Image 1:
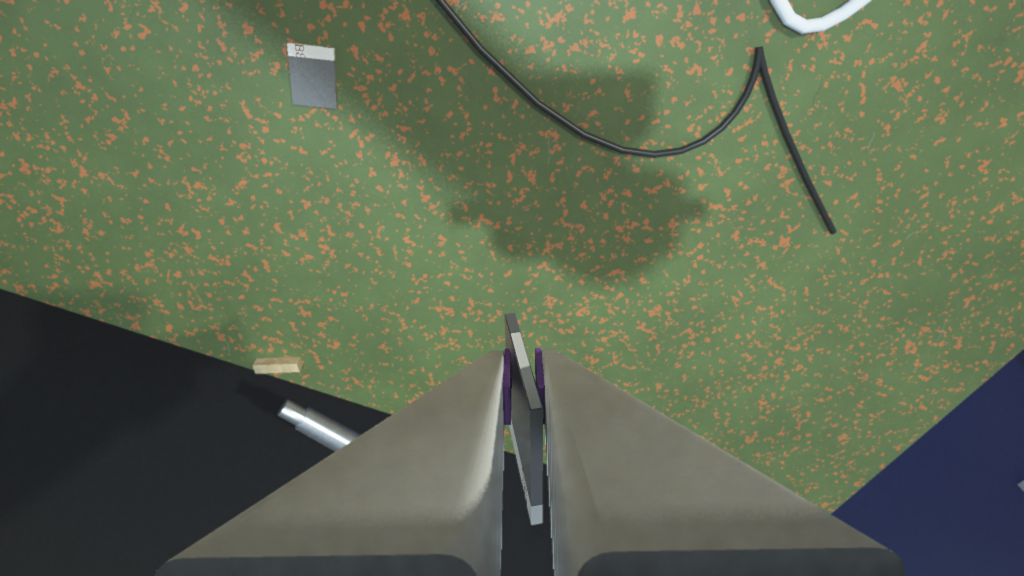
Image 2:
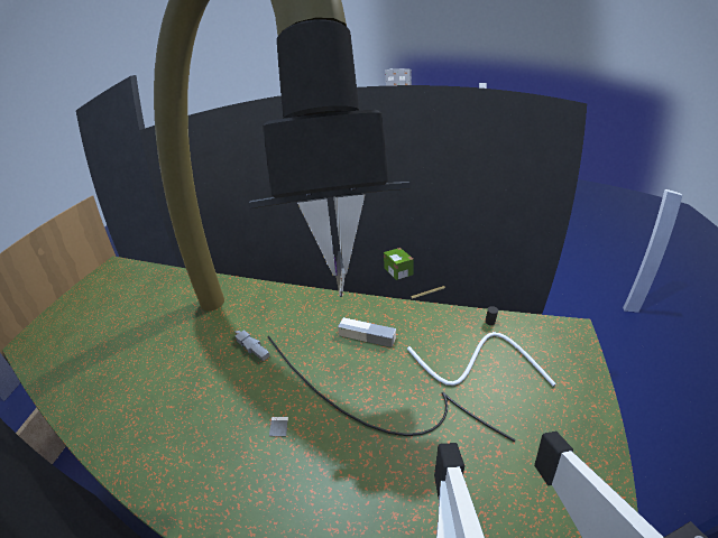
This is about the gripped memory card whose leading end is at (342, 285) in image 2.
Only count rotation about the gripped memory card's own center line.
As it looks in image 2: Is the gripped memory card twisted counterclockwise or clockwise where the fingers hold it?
clockwise

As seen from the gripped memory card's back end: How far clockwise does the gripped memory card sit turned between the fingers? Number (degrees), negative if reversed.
-10

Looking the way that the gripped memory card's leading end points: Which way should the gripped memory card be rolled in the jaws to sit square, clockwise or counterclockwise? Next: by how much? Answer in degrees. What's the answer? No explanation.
clockwise, 10°

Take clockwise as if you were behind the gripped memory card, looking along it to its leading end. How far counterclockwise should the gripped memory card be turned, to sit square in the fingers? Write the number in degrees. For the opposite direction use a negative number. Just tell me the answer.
-10
